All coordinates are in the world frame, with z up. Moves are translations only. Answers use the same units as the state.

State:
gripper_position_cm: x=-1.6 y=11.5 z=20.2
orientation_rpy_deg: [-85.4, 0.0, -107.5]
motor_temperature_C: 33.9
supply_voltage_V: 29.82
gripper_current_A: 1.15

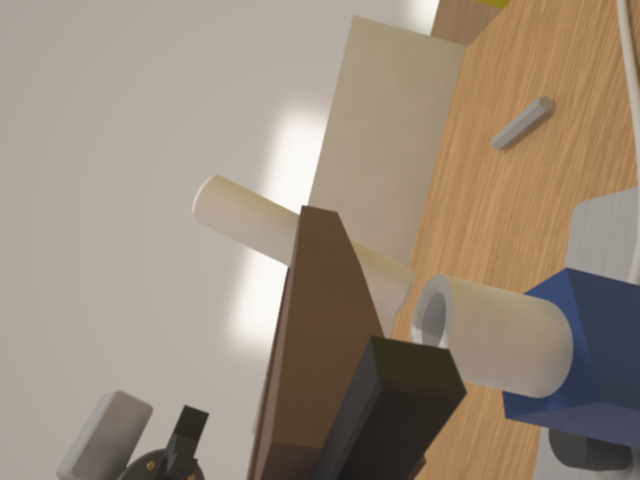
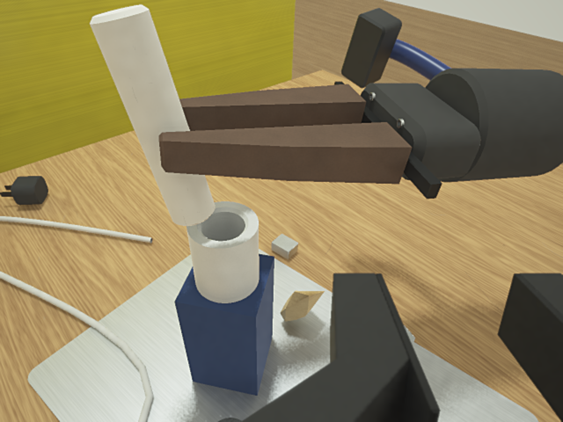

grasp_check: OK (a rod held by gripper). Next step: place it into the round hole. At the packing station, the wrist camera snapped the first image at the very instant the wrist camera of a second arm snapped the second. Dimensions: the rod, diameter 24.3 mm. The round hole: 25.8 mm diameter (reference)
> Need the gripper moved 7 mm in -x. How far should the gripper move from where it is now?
x=-0.7 y=0.0 z=0.0
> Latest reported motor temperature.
33.9 C
